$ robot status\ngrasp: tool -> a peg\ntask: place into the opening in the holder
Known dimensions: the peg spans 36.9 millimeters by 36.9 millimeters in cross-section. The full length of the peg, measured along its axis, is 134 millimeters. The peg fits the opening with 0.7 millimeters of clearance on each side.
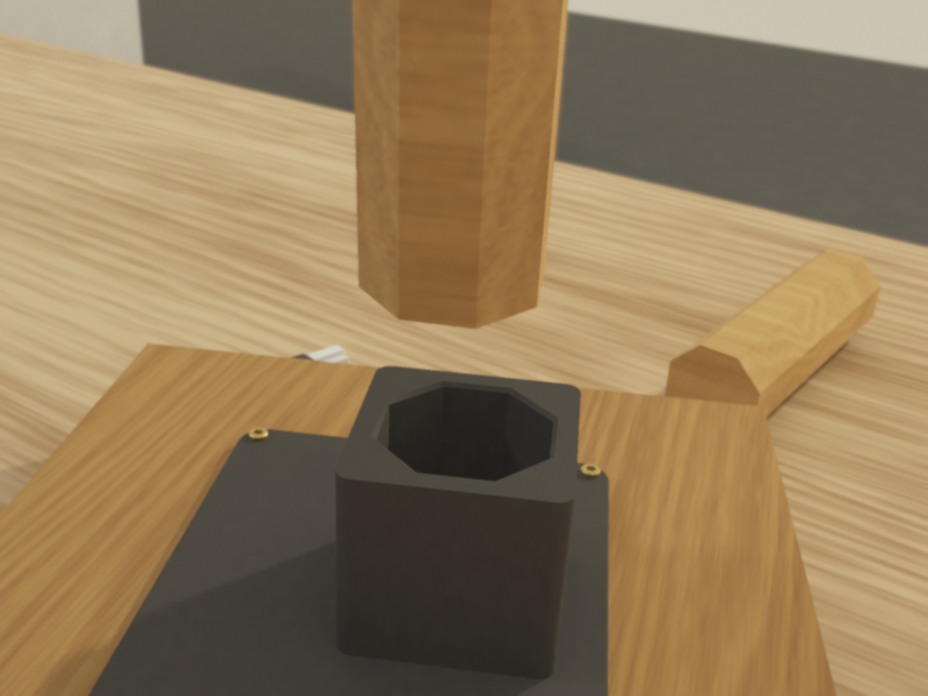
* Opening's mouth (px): [466, 427]
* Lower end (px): [453, 278]
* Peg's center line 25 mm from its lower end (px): [457, 168]
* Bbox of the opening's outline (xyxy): [378, 383, 552, 477]
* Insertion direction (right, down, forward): [-0.05, 0.89, 0.46]
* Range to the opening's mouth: 24.1 cm
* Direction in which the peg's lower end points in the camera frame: [-0.04, 0.84, 0.55]
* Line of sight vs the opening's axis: 59°
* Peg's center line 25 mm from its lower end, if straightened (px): [458, 163]
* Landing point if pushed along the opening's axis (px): [446, 425]

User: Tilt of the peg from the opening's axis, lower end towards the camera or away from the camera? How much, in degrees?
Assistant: Away, 6°

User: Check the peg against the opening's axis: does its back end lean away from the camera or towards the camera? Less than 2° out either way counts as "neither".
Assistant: Towards

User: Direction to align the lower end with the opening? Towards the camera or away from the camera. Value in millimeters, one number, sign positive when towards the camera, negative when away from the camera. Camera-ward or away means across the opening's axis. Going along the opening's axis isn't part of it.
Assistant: 0

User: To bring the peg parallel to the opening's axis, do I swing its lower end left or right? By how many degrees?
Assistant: Left, 1°
